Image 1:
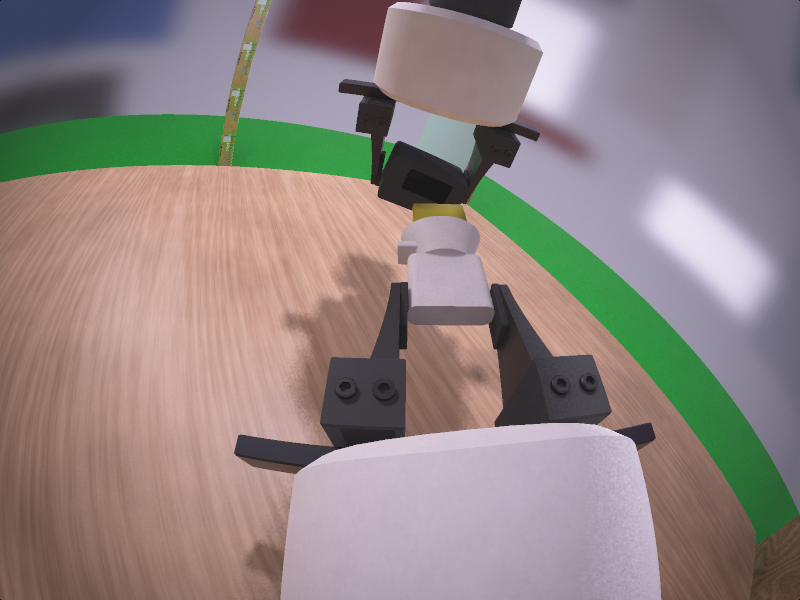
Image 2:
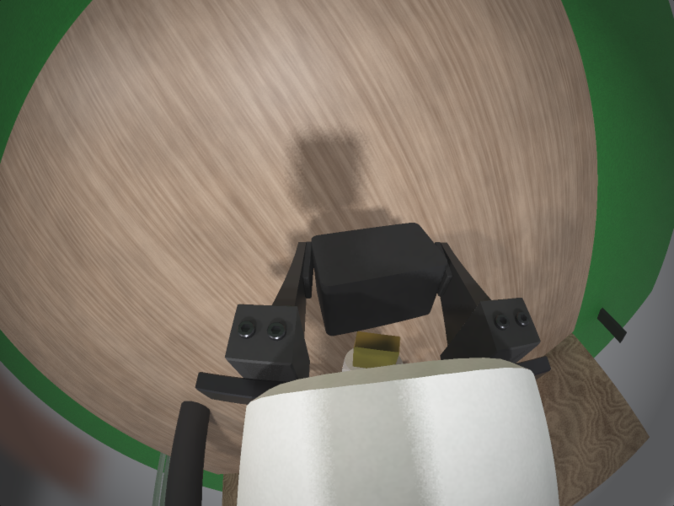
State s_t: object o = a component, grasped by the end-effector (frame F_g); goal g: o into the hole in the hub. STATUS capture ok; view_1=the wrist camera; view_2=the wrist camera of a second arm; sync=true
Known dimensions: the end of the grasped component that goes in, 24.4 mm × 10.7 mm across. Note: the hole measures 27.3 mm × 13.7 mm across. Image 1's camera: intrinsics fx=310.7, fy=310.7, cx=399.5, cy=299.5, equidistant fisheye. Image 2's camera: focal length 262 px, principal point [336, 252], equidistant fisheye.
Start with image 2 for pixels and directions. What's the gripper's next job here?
Roll the component 24° clockwise, as seen from its tail end. Shift the component 3.2 mm left. Then slide it straight in.
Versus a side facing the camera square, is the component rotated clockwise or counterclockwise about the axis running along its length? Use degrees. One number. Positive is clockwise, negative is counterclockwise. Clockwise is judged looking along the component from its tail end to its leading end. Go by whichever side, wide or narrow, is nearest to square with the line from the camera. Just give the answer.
3
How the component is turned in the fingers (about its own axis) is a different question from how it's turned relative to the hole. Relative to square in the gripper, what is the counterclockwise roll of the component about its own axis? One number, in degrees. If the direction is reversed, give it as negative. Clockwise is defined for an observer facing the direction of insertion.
0
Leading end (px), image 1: [437, 212]
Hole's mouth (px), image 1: [427, 187]
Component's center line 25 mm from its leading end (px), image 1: [441, 241]
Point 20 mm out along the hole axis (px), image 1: [429, 203]
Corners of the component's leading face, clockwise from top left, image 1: [414, 203], [461, 204], [458, 222], [413, 220]
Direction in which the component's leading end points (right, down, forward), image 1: [0.02, -0.72, 0.70]
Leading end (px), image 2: [377, 341]
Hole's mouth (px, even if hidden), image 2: [376, 305]
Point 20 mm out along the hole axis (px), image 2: [373, 330]
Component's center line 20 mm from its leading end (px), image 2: [374, 359]
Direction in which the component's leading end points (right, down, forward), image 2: [-0.02, -0.78, -0.63]
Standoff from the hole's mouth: 29.7 mm
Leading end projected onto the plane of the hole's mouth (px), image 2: [384, 306]
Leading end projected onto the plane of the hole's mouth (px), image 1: [433, 187]
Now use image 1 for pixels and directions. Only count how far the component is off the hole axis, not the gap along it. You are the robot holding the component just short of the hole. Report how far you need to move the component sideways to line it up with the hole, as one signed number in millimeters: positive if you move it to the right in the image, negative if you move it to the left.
-3.2 mm
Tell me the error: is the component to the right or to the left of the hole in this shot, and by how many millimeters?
To the right, 3.2 millimeters
